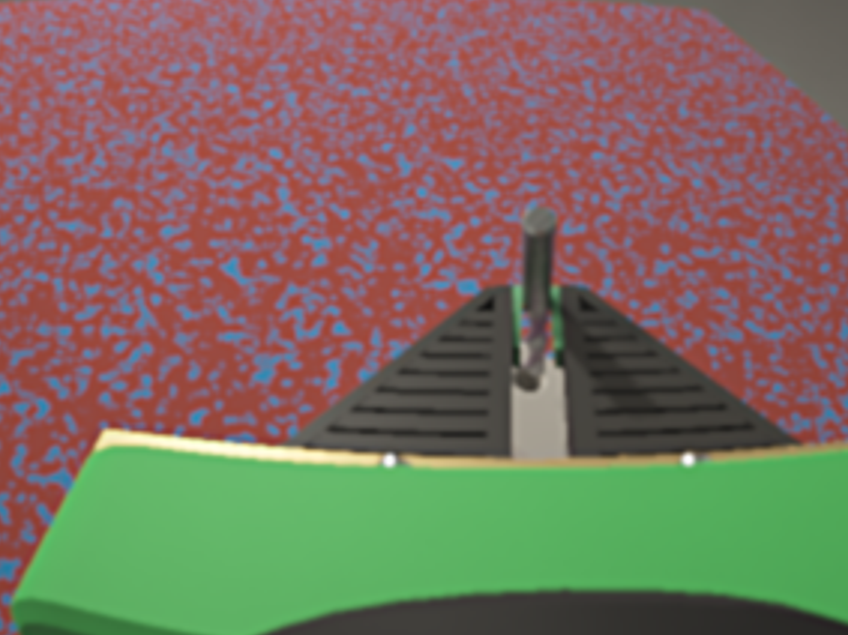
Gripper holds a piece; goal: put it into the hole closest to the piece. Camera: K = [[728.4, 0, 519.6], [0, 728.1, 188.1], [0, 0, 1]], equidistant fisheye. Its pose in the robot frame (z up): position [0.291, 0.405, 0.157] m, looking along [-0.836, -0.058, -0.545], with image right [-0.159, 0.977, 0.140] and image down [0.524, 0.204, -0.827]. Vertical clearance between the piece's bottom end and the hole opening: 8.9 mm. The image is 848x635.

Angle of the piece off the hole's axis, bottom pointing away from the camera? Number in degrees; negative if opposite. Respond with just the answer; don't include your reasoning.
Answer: +21.5
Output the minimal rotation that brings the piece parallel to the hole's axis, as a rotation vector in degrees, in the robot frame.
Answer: [-4, -21, 0]
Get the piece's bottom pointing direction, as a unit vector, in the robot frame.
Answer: [-0.36, 0.07, -0.93]
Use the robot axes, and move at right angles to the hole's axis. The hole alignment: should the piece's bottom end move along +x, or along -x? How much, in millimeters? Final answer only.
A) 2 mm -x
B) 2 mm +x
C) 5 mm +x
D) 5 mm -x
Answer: D
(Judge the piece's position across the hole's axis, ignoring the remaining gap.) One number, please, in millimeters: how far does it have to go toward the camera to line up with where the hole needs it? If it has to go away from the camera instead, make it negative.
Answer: -5 mm
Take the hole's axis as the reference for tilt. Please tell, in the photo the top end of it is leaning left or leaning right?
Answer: left
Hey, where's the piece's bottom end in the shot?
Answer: (533, 369)
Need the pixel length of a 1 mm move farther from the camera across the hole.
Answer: 3.1
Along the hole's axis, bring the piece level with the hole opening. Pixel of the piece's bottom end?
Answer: (527, 395)
